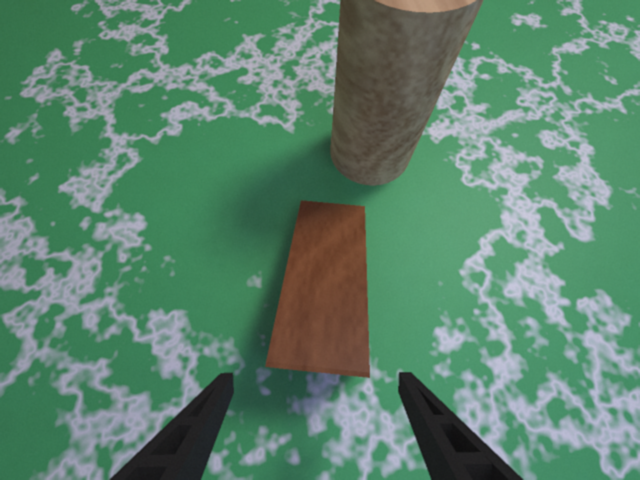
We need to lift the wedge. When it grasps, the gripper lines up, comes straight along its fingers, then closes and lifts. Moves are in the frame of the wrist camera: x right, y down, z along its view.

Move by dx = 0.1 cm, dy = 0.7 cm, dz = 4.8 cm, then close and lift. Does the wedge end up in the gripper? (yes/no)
yes

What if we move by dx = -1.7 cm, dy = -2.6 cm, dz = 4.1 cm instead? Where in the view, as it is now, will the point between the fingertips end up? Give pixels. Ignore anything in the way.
(283, 292)

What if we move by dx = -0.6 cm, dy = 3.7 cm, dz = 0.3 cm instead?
(301, 475)
